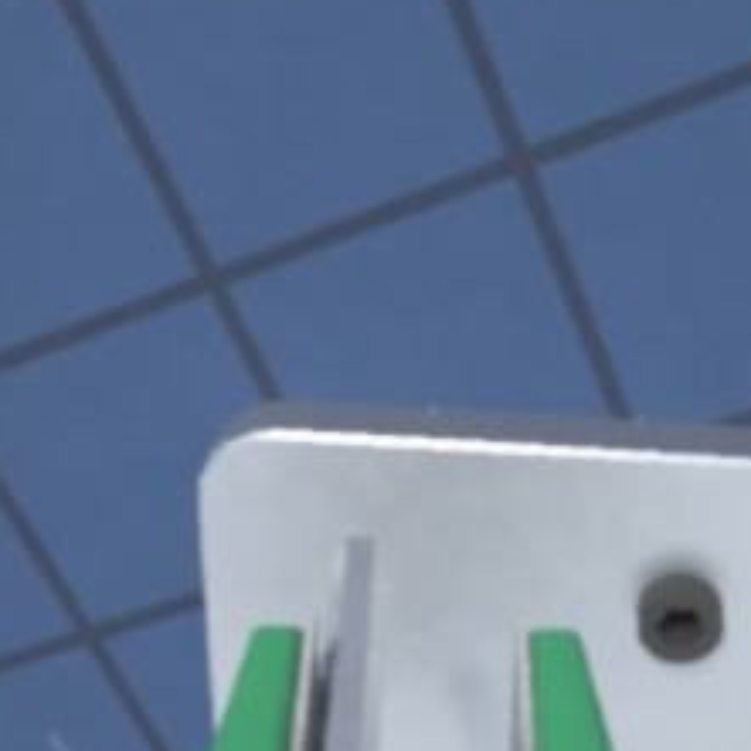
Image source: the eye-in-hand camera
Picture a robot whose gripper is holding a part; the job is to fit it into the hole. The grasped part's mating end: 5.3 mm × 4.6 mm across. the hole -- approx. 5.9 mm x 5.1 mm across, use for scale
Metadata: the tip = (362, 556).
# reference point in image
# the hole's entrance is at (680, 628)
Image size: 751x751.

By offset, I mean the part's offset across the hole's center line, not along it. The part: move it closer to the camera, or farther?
Farther
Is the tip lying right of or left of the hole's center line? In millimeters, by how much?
left, 33.6 mm
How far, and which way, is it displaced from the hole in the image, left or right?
33.6 mm left
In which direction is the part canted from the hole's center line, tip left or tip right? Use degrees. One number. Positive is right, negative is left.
-5.1
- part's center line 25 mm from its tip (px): (349, 710)
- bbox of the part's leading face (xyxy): [336, 535, 388, 577]
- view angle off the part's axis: 30.5 degrees
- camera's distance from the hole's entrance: 19.1 cm
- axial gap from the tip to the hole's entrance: 27.2 mm
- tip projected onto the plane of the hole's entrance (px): (395, 430)
